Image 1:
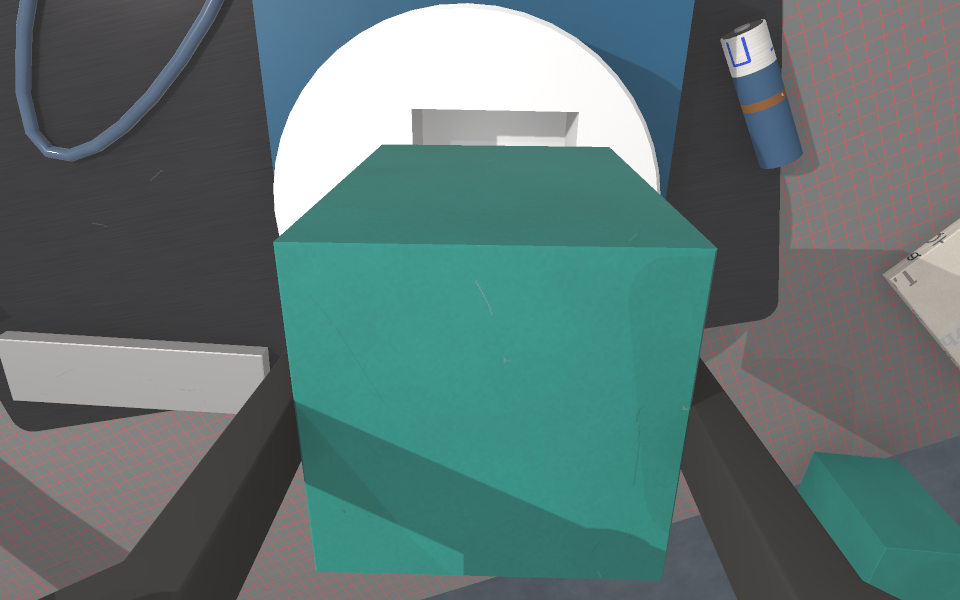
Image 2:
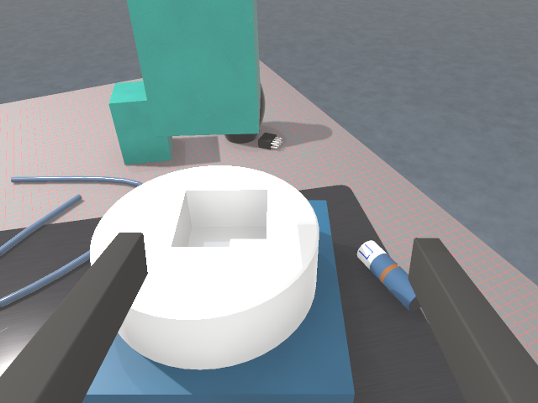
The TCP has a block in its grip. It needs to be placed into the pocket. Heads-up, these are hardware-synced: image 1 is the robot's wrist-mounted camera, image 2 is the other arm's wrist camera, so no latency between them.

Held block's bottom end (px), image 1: (493, 253)
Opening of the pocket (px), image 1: (493, 192)
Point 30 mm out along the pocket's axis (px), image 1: (493, 214)
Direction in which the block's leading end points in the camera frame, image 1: [0.03, -0.39, 0.92]
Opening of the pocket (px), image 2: (222, 216)
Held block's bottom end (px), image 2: (212, 112)
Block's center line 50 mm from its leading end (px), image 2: (202, 26)
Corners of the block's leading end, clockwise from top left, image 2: (172, 94), (260, 92), (258, 133), (154, 136)
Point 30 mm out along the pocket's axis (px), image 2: (218, 181)
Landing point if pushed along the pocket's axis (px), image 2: (223, 213)
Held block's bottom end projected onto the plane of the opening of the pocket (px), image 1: (493, 183)
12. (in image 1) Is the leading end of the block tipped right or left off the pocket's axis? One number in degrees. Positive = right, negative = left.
0
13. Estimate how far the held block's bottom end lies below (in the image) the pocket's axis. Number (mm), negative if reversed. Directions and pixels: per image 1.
-3.5
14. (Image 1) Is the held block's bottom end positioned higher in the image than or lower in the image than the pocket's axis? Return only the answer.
Higher
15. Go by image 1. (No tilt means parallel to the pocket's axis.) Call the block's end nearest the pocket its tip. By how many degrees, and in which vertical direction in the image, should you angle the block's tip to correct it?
2° up
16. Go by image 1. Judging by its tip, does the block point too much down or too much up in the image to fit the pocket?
down
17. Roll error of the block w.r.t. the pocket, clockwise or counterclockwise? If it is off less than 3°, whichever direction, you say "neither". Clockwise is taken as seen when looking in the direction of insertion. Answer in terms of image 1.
neither
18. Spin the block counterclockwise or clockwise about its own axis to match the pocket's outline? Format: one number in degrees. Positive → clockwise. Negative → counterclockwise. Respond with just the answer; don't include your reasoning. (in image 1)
1
